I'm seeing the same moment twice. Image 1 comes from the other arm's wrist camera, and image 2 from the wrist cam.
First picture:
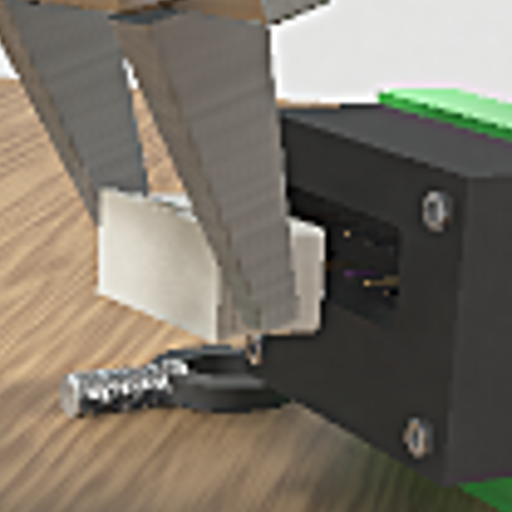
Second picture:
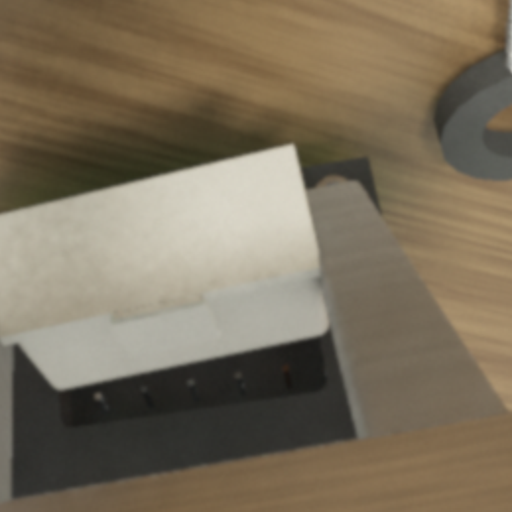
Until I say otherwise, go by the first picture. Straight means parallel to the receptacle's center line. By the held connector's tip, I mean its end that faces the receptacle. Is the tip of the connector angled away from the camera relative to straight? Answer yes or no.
yes
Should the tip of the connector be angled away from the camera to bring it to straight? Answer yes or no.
no
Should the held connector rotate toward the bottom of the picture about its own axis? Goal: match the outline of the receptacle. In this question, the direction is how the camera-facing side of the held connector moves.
Yes
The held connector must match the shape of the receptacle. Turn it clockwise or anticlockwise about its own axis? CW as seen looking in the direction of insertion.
Clockwise
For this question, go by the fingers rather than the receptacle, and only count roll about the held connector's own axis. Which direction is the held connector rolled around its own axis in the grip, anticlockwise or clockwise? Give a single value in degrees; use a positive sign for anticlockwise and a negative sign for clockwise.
0
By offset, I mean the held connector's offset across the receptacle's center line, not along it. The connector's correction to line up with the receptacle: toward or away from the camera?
Toward
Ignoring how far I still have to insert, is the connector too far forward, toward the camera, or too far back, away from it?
It's too far back.
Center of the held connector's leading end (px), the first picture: [260, 260]
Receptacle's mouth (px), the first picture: [337, 254]
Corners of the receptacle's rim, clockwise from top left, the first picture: [285, 182], [402, 228], [394, 333], [280, 278]
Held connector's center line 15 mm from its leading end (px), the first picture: [168, 262]
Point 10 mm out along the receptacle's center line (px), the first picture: [278, 259]
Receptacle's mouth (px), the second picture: [186, 355]
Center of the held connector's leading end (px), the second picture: [180, 307]
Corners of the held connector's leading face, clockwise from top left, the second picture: [42, 283], [305, 223], [331, 333], [52, 392]
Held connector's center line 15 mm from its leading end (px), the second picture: [151, 249]
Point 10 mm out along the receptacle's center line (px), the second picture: [173, 319]
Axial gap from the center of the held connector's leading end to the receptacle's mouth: 12.2 mm
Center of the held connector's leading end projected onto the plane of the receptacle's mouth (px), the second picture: [195, 352]
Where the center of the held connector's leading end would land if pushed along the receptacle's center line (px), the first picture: [333, 254]
